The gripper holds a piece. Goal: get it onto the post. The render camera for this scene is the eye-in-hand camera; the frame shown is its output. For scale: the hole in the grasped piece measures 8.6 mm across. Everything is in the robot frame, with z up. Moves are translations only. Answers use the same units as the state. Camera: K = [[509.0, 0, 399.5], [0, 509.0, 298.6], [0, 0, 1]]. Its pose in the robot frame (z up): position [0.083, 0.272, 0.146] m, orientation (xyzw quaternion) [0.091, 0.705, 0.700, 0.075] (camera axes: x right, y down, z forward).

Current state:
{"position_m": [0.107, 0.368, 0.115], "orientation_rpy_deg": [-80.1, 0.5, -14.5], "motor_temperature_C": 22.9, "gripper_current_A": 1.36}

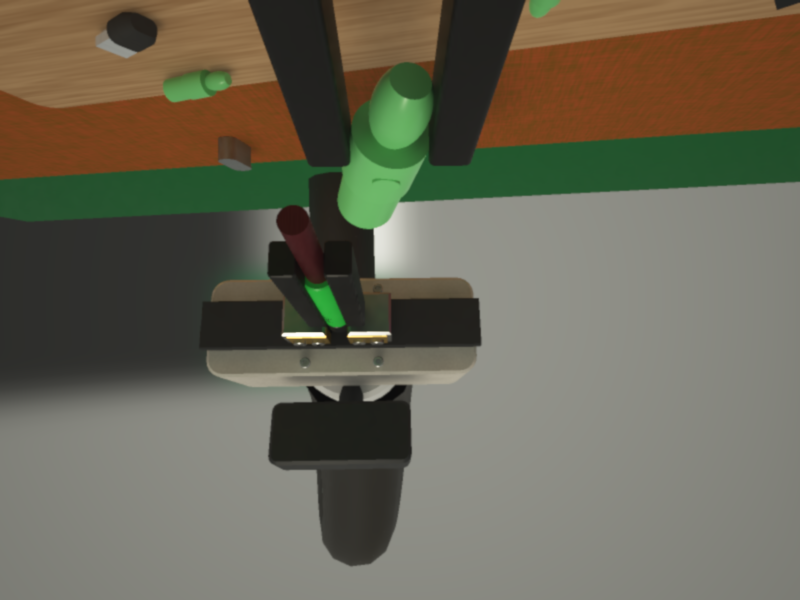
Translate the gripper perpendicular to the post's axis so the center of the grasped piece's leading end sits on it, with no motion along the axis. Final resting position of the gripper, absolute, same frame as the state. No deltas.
[0.124, 0.363, 0.118]
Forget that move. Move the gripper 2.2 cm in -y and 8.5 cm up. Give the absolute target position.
[0.107, 0.346, 0.200]
